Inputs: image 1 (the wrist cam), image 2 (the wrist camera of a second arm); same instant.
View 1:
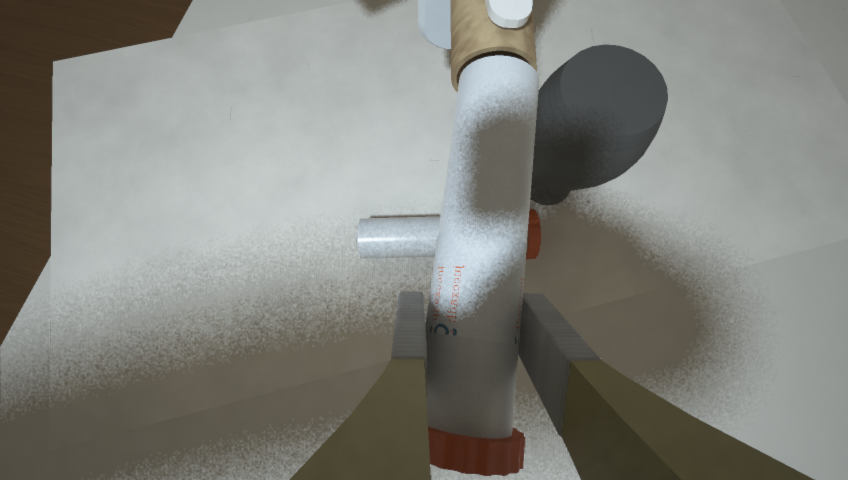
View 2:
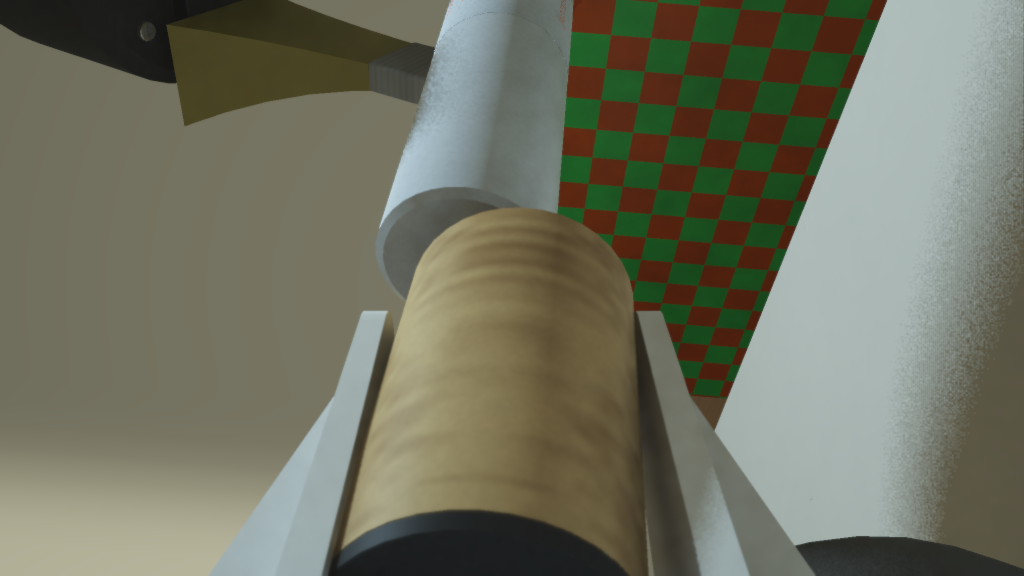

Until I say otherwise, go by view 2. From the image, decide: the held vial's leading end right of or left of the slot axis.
Left

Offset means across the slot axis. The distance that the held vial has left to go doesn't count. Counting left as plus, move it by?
-9.4 mm

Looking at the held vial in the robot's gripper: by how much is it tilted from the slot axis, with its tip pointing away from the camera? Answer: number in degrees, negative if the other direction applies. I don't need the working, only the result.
7

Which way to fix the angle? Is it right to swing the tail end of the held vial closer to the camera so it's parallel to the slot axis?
No
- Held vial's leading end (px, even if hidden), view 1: (498, 81)
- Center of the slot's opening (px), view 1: (493, 77)
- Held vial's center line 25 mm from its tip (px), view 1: (491, 146)
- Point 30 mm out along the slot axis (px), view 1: (496, 150)
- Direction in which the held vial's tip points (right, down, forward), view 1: [0.14, -0.96, 0.25]
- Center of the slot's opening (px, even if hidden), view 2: (521, 304)
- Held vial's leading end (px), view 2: (463, 264)
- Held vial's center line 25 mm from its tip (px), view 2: (481, 171)
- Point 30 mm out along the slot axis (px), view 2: (533, 203)
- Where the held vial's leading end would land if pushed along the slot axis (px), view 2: (455, 297)
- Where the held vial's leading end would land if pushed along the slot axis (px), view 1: (497, 59)
